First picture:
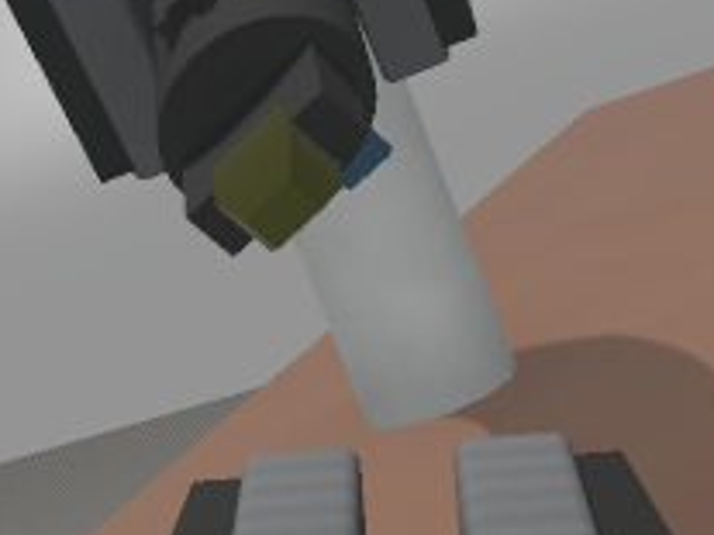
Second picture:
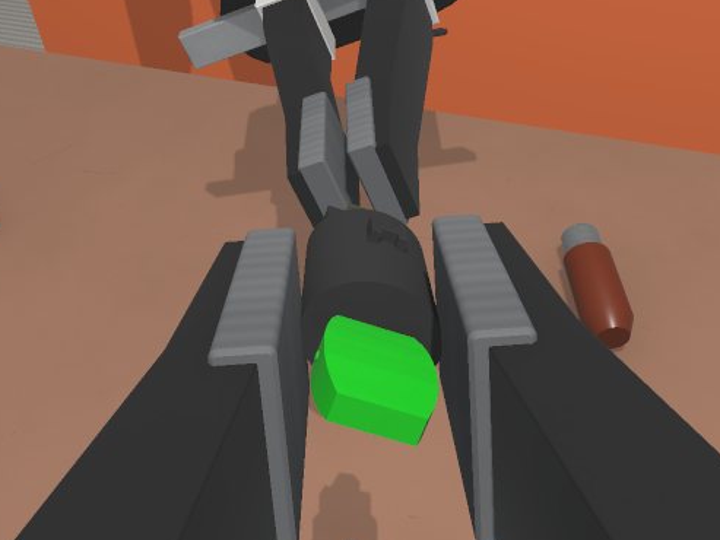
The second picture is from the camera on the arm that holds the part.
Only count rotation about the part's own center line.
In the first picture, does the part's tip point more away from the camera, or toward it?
toward
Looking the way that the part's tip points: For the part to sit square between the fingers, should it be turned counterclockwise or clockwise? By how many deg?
23.1 degrees counterclockwise
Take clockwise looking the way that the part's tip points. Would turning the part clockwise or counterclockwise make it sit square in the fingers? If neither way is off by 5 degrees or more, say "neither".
counterclockwise
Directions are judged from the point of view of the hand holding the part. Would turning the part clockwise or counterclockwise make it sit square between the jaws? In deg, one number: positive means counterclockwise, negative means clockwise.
23.1
